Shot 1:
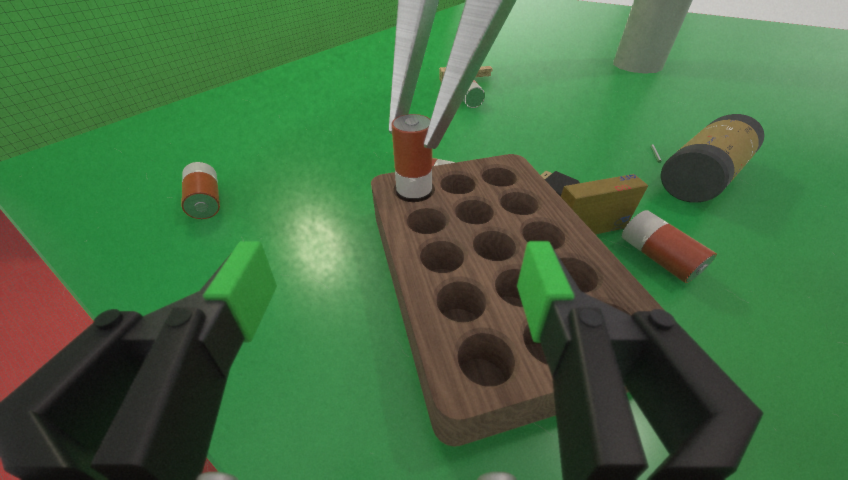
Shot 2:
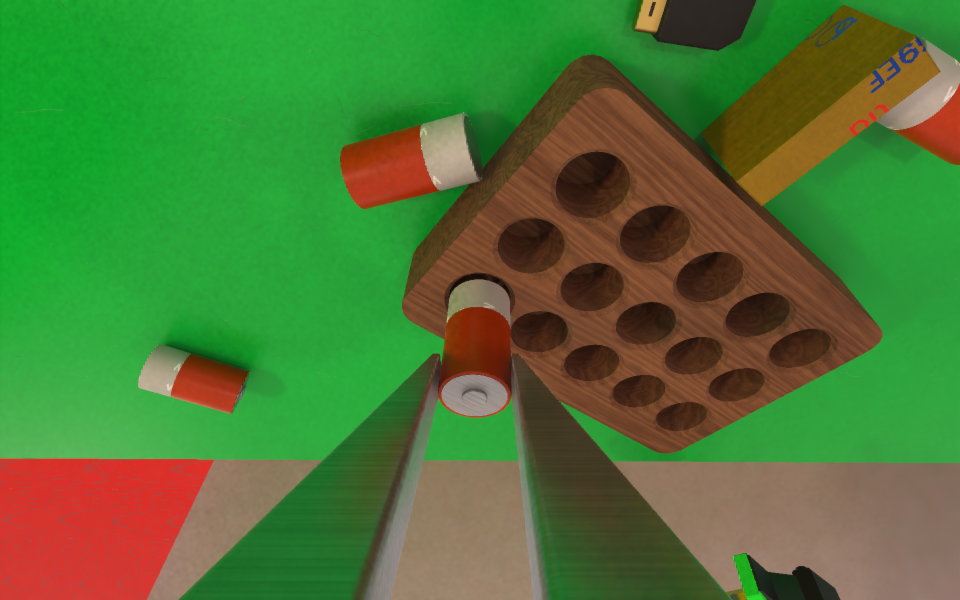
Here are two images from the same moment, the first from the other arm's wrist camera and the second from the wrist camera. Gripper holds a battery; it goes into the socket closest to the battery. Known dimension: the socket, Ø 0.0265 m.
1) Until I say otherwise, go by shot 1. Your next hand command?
It's lined up and straight, so push it straight in.

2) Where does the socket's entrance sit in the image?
(414, 189)

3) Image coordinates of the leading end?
(414, 187)

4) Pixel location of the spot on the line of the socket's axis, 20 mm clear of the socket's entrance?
(413, 165)

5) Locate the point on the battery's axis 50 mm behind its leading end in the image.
(411, 122)

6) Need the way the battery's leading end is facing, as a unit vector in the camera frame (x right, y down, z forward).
[0.01, 0.72, 0.70]

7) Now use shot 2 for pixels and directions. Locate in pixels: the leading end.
(479, 302)

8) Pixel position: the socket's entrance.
(479, 300)

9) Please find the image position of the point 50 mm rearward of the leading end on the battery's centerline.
(474, 396)

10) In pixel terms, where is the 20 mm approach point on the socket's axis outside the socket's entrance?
(477, 333)

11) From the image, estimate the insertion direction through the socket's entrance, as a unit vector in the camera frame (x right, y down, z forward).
[0.02, -0.66, 0.75]

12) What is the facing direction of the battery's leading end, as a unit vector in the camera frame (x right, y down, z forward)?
[0.02, -0.66, 0.75]

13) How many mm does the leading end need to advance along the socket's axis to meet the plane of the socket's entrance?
1.4 mm

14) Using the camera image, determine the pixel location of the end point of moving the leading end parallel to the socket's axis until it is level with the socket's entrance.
(479, 300)

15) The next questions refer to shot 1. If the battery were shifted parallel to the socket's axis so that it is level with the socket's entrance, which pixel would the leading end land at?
(414, 189)
